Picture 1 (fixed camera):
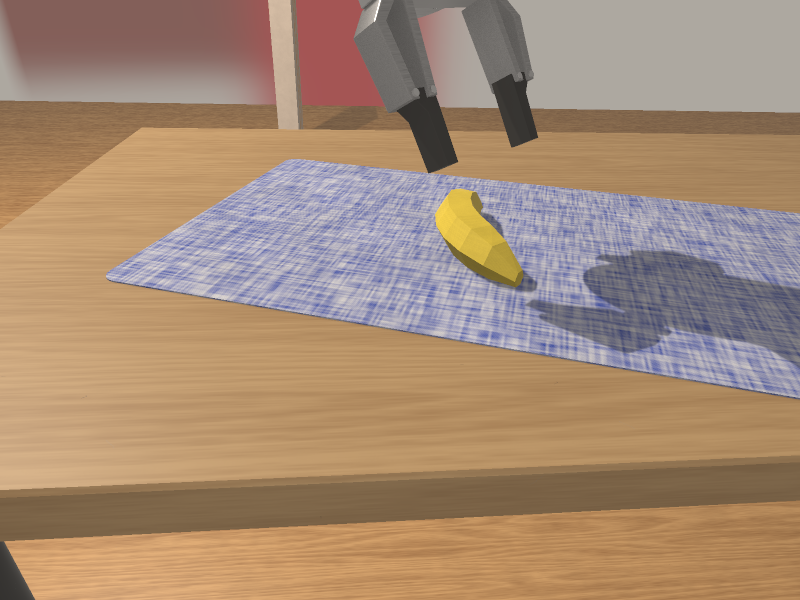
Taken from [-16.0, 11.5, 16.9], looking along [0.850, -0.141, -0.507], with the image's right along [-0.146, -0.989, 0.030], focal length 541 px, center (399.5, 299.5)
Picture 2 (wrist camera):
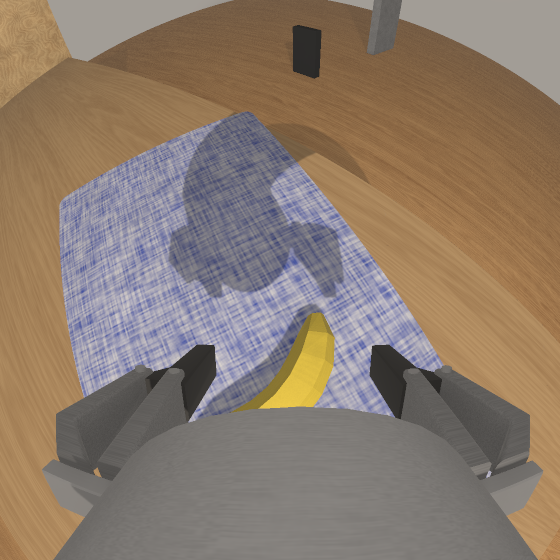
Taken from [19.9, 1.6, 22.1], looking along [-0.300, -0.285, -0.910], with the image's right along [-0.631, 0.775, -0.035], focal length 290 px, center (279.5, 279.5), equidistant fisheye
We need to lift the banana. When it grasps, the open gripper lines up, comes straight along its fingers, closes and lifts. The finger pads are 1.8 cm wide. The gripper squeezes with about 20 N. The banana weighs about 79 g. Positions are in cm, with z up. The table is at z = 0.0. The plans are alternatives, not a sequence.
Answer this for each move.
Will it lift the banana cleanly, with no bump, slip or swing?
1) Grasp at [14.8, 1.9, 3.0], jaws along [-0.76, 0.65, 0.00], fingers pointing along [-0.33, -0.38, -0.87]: No.
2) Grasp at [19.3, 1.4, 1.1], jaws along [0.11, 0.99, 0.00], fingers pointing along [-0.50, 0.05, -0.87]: Yes.
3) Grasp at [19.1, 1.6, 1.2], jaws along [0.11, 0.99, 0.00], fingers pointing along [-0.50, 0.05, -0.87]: Yes.
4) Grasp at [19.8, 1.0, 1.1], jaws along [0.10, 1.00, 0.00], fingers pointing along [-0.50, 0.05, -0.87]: Yes.
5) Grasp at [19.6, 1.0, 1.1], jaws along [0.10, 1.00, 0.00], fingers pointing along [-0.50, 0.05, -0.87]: Yes.
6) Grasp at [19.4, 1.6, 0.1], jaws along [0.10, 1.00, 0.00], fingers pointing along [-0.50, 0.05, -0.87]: No.
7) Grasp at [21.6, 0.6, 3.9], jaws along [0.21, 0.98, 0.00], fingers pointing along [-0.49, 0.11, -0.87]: No.
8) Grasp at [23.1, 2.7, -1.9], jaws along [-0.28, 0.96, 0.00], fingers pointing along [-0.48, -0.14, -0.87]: No.
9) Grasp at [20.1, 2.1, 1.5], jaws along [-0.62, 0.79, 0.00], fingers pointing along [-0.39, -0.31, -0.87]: No.
